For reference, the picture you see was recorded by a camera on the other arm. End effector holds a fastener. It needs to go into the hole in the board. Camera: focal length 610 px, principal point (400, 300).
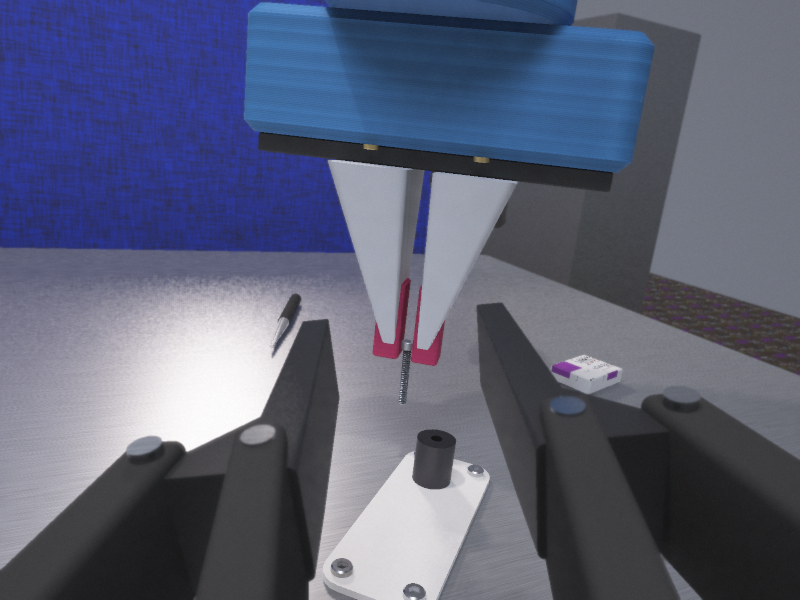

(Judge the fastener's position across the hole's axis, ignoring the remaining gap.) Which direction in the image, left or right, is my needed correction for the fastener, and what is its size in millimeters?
Right, 13.4 mm

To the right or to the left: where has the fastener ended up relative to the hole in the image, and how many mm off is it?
To the left, 13.4 mm

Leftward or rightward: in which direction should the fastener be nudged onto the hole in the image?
Rightward

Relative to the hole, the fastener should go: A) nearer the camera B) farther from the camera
A

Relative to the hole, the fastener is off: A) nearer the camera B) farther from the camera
B

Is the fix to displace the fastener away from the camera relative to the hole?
No
